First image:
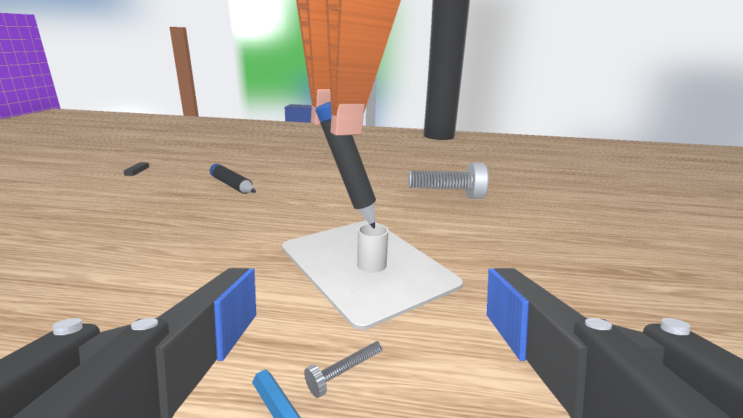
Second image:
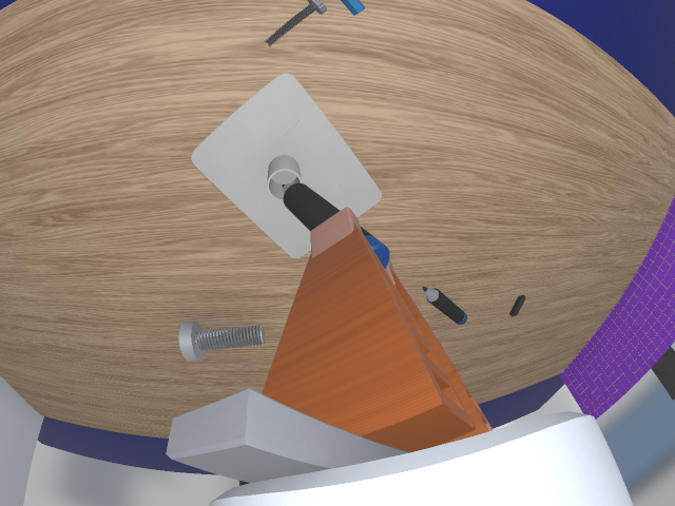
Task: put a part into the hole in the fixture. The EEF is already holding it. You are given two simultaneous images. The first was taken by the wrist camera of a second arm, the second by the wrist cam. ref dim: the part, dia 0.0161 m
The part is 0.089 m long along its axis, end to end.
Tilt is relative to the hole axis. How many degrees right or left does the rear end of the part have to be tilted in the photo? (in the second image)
21° left.

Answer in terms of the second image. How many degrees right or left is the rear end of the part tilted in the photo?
21° right.
